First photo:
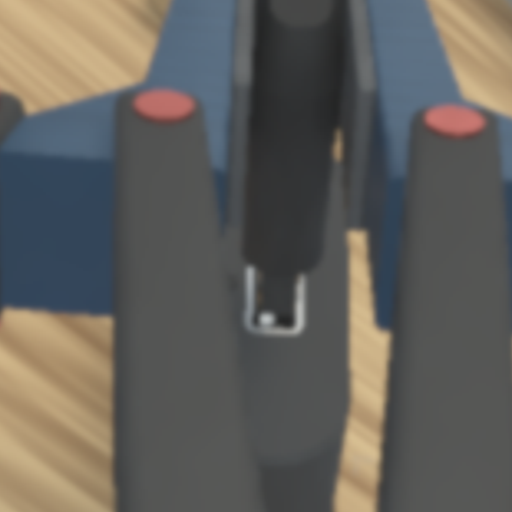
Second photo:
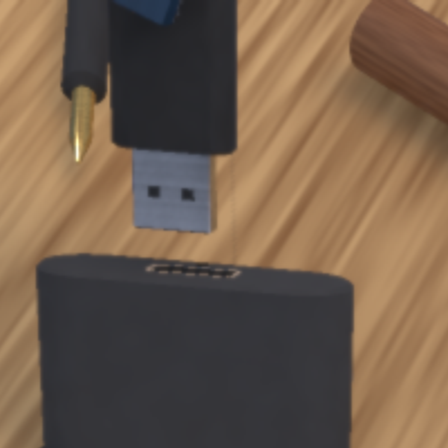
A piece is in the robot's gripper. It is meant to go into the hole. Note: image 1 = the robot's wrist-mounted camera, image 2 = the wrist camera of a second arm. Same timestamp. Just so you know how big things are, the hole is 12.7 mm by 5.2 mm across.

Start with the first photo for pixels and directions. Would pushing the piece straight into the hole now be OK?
No. Shift the piece 2.8 mm away from the camera. Then push it straight in.
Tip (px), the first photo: [277, 274]
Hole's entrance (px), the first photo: [275, 285]
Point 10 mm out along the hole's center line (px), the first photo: [279, 236]
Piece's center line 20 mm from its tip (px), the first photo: [286, 166]
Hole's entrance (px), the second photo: [193, 270]
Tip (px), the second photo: [175, 229]
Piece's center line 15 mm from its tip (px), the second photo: [174, 129]
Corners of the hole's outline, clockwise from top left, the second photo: [148, 270], [157, 264], [237, 271], [229, 277]
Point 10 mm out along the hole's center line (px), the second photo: [192, 205]
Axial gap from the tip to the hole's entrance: 6.3 mm
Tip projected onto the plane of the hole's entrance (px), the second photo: [176, 269]
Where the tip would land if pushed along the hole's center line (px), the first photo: [274, 304]
